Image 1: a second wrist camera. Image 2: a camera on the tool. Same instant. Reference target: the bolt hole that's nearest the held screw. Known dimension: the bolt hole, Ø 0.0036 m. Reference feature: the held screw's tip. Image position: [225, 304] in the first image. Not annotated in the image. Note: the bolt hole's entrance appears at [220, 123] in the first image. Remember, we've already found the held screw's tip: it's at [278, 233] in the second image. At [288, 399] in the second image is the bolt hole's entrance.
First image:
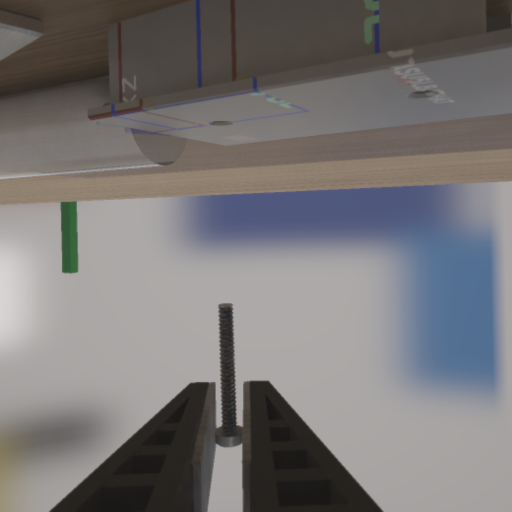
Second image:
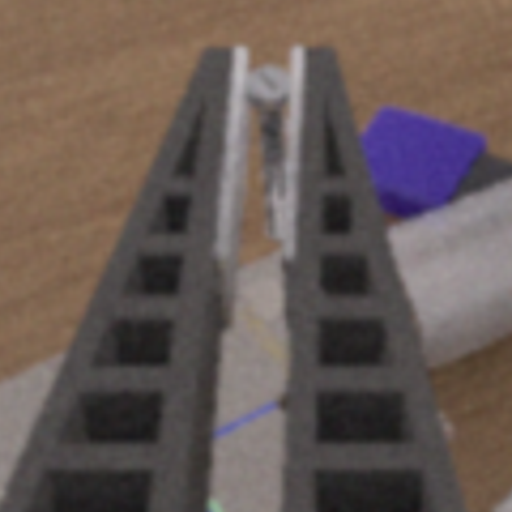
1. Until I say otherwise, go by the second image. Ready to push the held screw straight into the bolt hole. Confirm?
Yes. It's lined up and straight, so guide it straight in.
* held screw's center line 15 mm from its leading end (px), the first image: [228, 383]
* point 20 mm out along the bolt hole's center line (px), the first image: [223, 228]
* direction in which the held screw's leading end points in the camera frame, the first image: [-0.03, -1.00, 0.00]
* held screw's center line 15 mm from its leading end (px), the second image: [273, 148]
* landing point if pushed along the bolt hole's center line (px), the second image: [287, 399]
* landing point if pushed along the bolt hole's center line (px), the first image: [221, 123]
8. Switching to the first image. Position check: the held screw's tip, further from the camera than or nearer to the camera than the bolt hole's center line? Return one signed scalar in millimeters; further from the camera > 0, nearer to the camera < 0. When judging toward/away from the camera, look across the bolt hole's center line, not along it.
0
